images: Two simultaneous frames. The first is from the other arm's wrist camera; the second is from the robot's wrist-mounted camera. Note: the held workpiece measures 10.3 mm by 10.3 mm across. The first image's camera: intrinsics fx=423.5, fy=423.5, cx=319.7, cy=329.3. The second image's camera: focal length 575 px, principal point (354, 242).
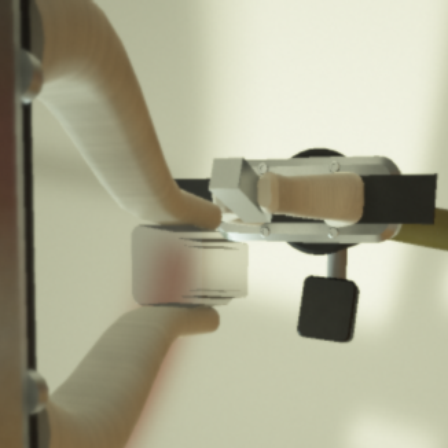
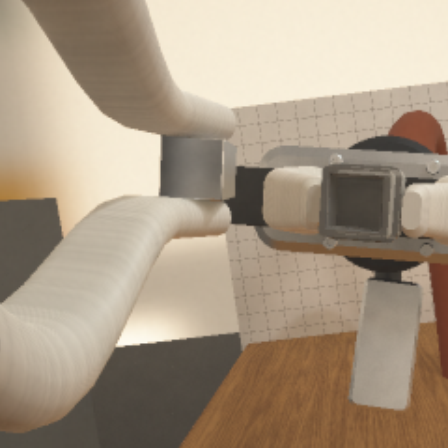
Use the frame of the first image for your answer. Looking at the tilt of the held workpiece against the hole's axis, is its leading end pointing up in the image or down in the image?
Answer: Up
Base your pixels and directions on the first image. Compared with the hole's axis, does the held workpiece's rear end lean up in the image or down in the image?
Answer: Down
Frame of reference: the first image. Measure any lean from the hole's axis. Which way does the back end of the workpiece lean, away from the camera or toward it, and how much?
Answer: Toward the camera, 5.2 degrees.
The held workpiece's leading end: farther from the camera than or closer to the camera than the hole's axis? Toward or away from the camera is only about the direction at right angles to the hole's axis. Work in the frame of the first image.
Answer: Farther
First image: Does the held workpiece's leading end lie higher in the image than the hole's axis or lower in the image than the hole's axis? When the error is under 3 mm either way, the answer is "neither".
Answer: Higher
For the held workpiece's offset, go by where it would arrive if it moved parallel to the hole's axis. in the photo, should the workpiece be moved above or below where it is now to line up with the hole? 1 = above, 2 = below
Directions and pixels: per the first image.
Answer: 2
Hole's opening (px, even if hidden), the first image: (223, 269)
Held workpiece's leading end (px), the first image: (225, 172)
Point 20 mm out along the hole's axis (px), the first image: (252, 271)
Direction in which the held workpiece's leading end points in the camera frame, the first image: [-0.26, -0.16, -0.95]
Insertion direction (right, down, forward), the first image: [-0.26, 0.11, -0.96]
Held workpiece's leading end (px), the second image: (210, 170)
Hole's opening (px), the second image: (354, 203)
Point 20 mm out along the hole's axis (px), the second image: (338, 203)
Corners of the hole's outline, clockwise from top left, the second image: (330, 174), (382, 178), (379, 231), (326, 227)
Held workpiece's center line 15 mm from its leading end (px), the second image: (200, 169)
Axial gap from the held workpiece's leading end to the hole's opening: 9.9 mm
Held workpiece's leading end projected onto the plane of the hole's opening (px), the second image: (228, 172)
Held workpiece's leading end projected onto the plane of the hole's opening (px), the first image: (209, 164)
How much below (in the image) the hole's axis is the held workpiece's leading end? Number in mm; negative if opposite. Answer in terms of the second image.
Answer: -6.8
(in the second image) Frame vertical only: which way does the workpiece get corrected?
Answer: Toward the bottom
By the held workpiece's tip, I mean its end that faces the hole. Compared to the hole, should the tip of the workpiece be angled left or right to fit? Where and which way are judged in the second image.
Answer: Right.
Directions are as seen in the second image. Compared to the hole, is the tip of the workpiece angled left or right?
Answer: Left.
